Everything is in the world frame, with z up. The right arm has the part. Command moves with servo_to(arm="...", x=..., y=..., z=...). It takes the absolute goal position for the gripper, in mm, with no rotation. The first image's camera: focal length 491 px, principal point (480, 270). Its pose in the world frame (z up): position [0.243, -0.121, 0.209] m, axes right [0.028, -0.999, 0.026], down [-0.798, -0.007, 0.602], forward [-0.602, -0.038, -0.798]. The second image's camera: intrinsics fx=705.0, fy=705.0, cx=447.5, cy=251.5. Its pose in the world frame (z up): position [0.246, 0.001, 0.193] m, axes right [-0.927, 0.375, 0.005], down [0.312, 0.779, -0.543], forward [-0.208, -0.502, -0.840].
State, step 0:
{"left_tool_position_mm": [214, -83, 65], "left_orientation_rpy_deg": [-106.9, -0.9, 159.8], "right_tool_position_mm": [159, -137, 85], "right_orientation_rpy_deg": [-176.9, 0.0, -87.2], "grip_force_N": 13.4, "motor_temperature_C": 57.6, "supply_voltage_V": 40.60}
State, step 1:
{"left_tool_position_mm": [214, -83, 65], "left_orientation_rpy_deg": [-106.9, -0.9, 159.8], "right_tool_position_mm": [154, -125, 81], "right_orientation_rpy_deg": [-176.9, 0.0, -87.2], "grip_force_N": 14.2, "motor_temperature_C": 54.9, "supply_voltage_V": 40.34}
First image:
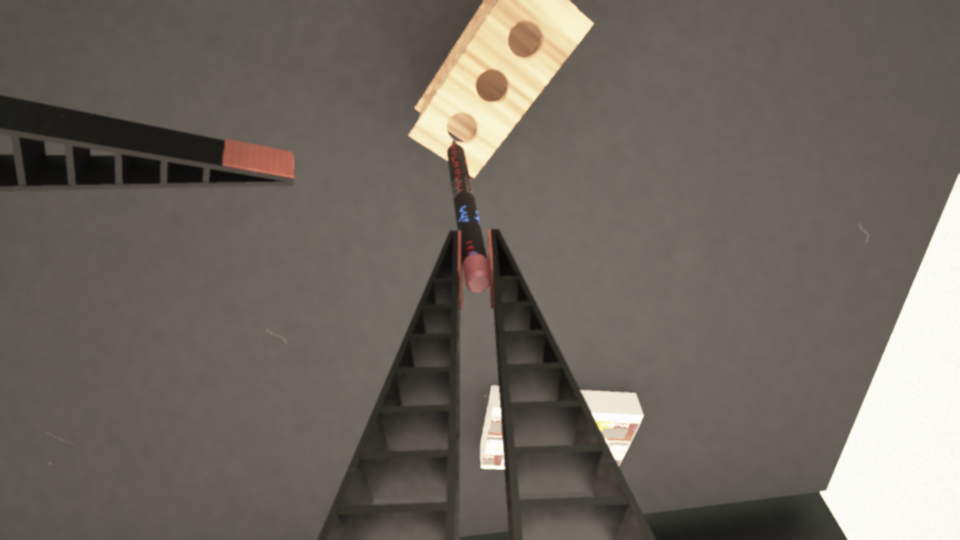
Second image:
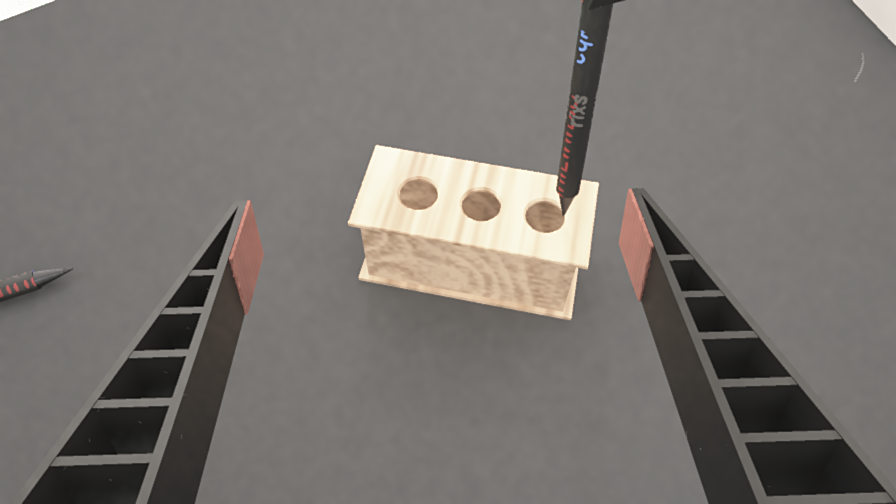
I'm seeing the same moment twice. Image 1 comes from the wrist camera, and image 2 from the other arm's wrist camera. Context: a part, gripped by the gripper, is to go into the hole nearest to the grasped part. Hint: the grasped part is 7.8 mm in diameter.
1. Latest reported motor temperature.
54.9 C
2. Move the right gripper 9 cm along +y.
servo_to(arm="right", x=154, y=-35, z=81)
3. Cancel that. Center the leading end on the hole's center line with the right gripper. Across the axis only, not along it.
servo_to(arm="right", x=159, y=-129, z=81)
